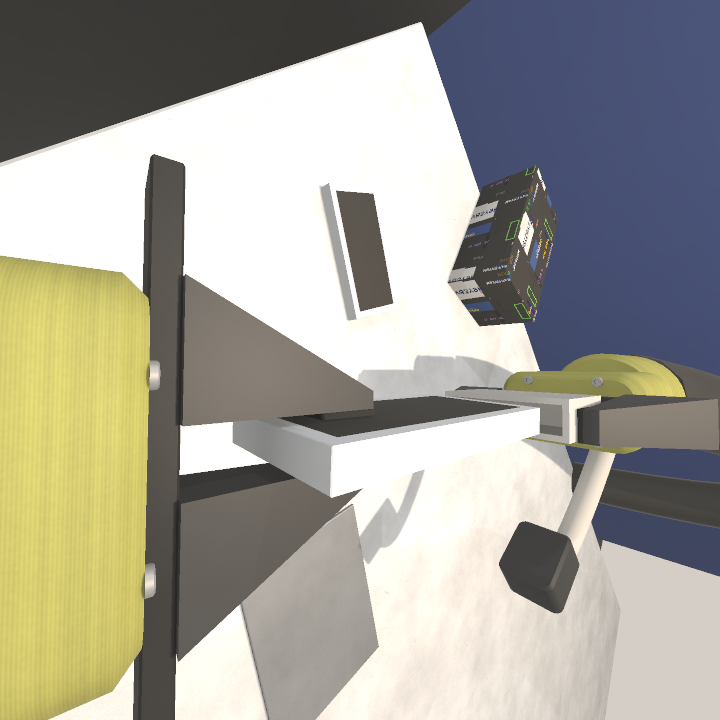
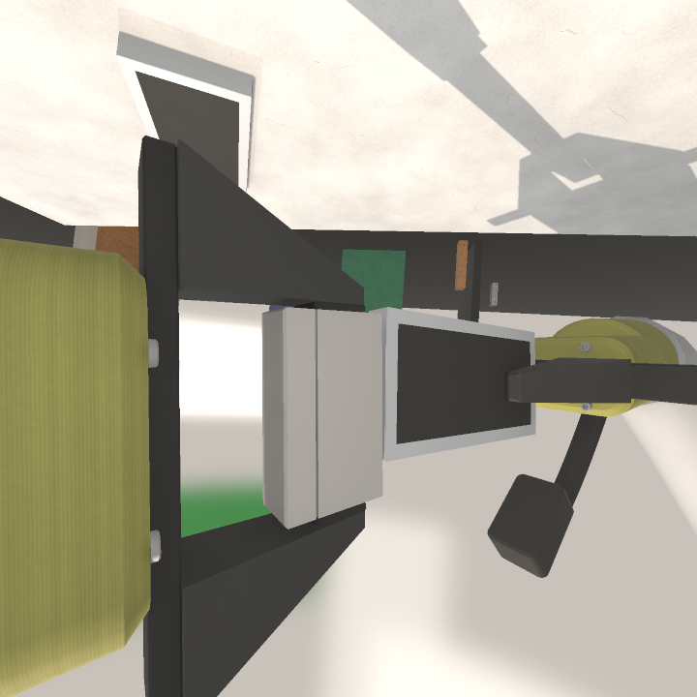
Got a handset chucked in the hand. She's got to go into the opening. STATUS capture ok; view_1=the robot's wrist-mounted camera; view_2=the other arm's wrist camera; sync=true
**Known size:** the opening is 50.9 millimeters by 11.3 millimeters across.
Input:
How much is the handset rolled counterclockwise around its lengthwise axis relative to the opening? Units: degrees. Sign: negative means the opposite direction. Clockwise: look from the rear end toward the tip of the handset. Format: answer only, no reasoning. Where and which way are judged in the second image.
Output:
-2.5
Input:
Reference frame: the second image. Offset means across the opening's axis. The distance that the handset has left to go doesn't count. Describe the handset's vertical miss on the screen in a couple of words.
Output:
Too far up
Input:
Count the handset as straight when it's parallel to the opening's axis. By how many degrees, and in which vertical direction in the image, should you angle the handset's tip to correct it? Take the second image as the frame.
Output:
3.8° down
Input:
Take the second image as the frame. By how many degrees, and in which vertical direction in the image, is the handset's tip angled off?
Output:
3.8° up
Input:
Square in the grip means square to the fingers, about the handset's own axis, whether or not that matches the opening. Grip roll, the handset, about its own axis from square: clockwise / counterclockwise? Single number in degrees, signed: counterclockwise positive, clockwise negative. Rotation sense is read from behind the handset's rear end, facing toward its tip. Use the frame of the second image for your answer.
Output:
-2.5
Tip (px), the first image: [479, 411]
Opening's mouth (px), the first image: [497, 413]
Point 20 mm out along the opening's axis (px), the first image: [469, 417]
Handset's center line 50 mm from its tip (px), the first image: [400, 423]
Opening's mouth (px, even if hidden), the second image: [366, 401]
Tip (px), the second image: [375, 382]
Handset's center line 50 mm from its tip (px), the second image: [467, 382]
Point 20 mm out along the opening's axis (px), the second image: [410, 395]
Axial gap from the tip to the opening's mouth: 4.6 mm
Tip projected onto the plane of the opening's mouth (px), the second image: [365, 383]
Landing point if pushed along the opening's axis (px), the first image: [485, 410]
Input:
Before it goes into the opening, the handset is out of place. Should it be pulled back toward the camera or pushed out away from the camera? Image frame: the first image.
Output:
Pulled back
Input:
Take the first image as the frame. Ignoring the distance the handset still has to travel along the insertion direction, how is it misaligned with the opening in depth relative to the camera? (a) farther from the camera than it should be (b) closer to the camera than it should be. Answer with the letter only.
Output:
a
